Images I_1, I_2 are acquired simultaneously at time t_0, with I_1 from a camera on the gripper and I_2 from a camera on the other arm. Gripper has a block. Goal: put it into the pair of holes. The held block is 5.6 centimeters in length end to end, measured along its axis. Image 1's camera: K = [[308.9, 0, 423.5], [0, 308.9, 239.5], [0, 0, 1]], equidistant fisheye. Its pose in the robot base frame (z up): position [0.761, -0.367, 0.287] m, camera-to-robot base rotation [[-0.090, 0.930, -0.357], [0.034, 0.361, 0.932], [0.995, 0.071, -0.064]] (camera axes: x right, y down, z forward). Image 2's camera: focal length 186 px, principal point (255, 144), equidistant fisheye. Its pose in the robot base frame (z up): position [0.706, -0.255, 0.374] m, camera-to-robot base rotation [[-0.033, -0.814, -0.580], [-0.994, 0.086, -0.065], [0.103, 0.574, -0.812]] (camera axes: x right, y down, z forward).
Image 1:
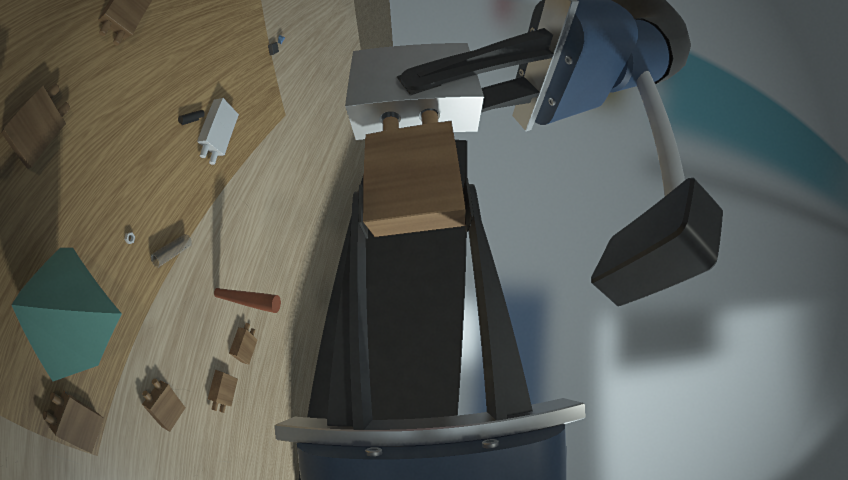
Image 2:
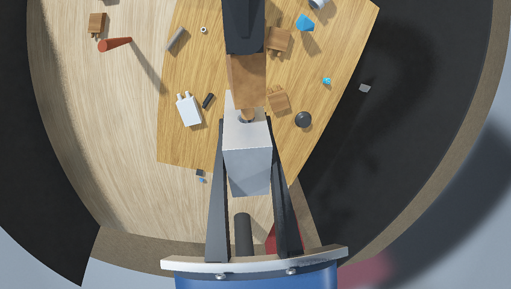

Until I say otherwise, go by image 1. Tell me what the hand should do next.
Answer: Turn the block 7° clockwise, as seen from its back end. Then guide it straight in.

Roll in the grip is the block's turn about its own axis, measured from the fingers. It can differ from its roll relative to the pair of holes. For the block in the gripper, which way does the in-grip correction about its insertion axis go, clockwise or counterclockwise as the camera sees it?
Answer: clockwise

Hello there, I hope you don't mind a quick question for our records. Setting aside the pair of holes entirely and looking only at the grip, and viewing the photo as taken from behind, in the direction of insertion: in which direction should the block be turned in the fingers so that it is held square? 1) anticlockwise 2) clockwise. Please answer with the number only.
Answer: 2
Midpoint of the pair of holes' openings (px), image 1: (409, 117)
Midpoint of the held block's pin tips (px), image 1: (409, 118)
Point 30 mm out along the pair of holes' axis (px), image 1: (412, 167)
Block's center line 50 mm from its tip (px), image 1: (415, 210)
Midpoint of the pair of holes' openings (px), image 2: (245, 109)
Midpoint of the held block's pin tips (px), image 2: (245, 108)
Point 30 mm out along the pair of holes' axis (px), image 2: (242, 64)
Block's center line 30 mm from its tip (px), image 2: (242, 63)
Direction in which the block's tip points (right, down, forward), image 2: [0.02, 0.71, 0.70]
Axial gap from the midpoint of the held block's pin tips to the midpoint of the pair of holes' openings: 0.5 mm
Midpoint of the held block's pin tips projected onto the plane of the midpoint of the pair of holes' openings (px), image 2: (245, 109)
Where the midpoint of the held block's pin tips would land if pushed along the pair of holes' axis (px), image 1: (409, 117)
